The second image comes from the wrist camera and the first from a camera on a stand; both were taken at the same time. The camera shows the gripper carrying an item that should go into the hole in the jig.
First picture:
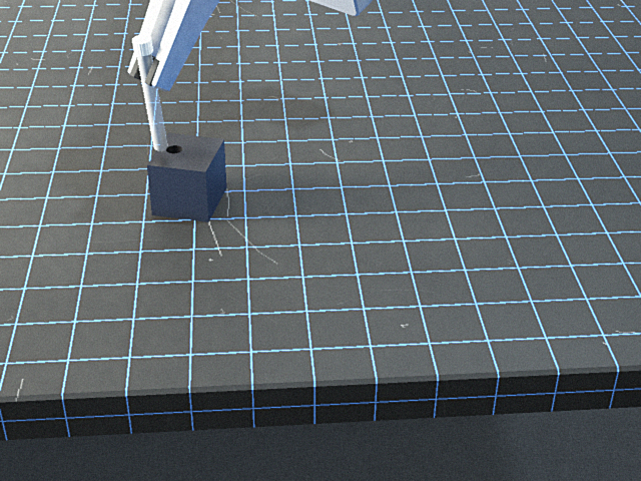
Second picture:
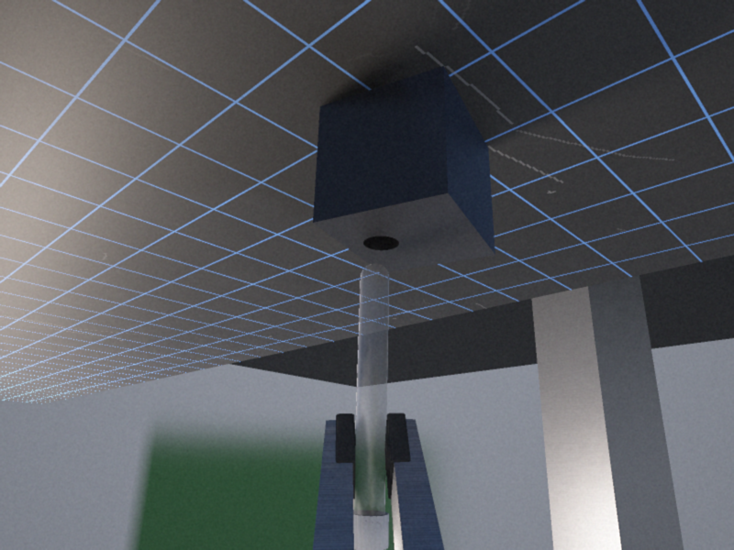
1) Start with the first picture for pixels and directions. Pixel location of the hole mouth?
[174, 149]
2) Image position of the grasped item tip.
[161, 150]
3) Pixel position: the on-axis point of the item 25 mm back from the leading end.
[155, 115]
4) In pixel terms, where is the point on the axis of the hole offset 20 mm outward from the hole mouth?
[171, 120]
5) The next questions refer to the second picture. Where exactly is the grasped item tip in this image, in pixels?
[375, 264]
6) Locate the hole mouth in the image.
[381, 243]
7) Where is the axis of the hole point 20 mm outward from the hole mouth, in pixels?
[380, 313]
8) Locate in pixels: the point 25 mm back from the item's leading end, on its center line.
[373, 350]
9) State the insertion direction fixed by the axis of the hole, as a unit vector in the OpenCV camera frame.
[0.02, -0.94, 0.35]
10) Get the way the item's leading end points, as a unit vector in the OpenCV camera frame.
[0.03, -0.96, 0.26]
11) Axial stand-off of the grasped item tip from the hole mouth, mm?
2.7 mm
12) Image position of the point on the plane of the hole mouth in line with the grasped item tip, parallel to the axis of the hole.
[375, 255]
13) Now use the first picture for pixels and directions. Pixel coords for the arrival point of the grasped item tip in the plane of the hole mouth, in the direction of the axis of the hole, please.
[162, 154]
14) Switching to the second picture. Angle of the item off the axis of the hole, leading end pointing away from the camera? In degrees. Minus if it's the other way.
-5
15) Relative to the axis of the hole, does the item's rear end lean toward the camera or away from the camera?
away
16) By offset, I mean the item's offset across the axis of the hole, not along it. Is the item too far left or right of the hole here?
left
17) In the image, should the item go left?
No
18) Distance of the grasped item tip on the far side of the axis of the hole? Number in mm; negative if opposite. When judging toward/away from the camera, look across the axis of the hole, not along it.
8.8
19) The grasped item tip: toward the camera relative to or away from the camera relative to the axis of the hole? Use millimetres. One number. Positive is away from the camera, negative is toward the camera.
8.8
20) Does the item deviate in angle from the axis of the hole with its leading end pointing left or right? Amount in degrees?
0°
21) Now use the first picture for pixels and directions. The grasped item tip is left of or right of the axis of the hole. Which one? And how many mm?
7.6 mm left
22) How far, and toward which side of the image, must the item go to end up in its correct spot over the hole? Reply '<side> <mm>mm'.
right 7.6mm
